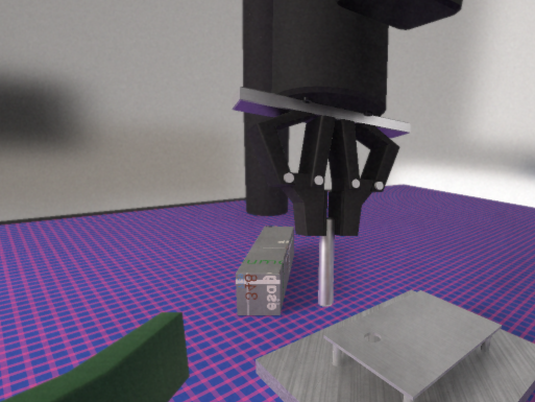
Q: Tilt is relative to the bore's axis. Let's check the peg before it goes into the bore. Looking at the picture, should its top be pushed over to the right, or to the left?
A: Right

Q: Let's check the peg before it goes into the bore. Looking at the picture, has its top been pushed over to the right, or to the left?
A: Left

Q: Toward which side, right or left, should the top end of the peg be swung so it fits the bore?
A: right

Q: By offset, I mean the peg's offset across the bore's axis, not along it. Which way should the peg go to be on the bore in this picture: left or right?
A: right

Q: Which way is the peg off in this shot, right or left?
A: It's off to the left.

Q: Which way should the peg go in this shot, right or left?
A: It should go right.

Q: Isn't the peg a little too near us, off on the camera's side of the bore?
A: No

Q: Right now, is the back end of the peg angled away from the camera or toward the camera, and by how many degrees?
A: Away from the camera, 13.3 degrees

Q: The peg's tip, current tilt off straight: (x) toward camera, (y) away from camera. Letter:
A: x

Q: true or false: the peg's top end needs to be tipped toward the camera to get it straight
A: true
